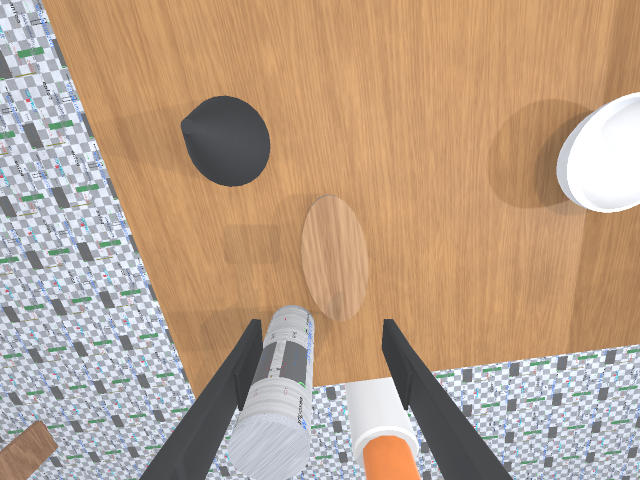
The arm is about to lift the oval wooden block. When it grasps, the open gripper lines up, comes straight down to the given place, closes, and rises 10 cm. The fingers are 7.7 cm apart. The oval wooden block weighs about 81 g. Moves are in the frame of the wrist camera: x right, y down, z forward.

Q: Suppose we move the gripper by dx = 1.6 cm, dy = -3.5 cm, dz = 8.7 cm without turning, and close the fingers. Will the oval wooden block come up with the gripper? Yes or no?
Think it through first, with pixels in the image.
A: Open fingertips: [299, 264] and [374, 264]
Their height above the table: 2.2 cm
Way in: clear.
Between the pads: nothing. They close 0.4 cm short of it.
Answer: No

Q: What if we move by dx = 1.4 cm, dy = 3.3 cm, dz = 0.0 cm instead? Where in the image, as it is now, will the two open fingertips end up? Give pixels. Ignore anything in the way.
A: [284, 385] and [404, 385]

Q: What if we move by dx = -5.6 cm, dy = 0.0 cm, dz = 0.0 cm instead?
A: [174, 334] and [294, 333]

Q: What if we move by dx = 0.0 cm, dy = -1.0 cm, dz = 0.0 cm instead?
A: [262, 318] and [382, 318]

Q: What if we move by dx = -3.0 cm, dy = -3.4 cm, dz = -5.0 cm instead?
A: [158, 304] and [343, 303]
